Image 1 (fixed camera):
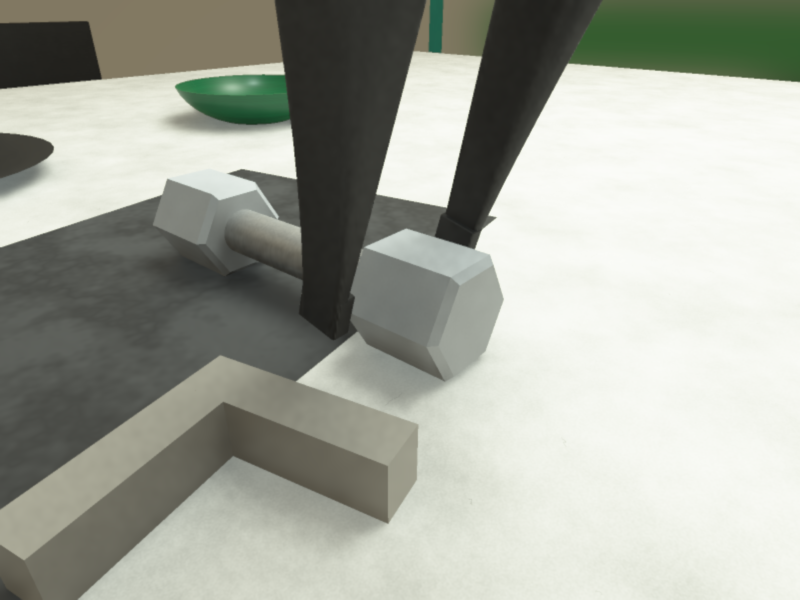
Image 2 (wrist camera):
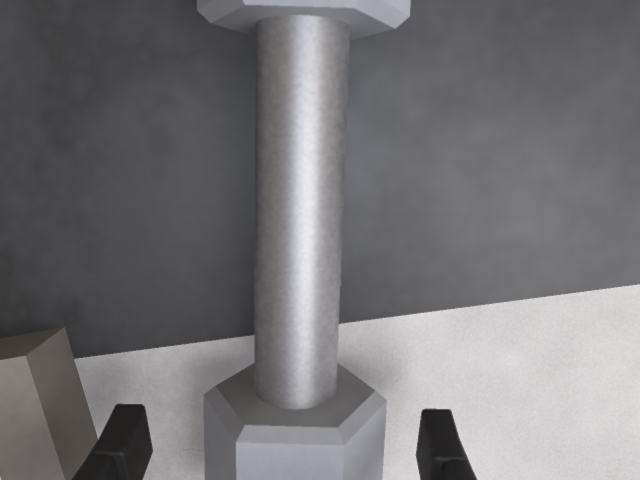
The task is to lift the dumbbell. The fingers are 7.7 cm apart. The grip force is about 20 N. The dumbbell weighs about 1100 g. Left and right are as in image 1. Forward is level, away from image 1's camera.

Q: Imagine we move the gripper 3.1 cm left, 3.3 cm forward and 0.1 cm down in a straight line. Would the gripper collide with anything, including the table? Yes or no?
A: No
